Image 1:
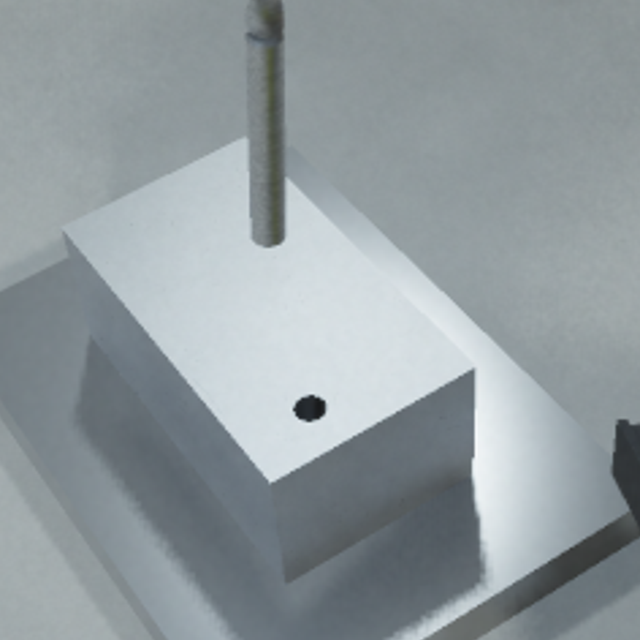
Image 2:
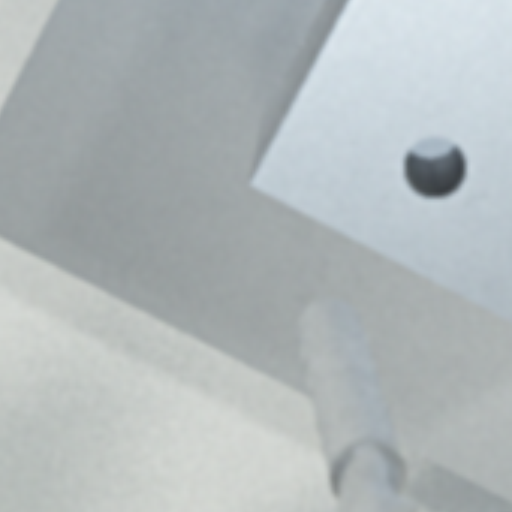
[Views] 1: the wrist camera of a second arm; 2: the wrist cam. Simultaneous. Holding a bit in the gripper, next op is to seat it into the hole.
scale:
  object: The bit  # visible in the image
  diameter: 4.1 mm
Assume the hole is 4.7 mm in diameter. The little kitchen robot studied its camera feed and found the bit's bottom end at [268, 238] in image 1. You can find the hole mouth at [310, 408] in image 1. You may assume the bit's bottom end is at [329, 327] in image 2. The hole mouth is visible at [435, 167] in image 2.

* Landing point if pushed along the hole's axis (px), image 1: [294, 450]
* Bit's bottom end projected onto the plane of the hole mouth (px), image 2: [334, 188]
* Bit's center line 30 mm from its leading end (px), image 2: [373, 497]
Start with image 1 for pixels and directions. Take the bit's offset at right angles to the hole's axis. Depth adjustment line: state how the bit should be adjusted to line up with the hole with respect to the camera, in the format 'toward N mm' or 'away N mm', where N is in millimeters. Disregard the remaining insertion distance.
away 7 mm
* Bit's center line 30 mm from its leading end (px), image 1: [264, 9]
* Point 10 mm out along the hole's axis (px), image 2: [438, 197]
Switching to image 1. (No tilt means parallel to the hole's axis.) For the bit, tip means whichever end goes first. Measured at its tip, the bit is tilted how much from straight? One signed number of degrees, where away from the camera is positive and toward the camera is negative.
-3°
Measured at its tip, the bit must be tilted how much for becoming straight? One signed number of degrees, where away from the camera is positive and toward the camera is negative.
+3°
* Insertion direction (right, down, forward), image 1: [0.09, 0.62, 0.78]
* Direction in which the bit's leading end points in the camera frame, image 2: [-0.11, -0.29, 0.95]
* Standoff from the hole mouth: 40 mm
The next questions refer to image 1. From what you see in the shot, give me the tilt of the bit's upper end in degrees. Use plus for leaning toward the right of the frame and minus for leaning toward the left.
5°
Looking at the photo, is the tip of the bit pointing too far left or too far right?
It's pointing too far left.
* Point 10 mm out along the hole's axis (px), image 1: [305, 360]
